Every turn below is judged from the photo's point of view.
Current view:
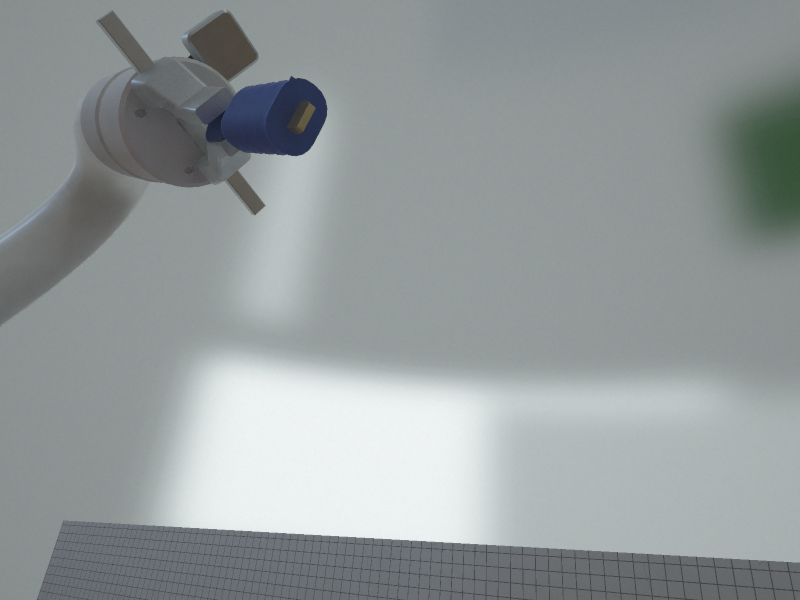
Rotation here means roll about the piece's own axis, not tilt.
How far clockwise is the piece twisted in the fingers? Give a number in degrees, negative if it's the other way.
-20.6
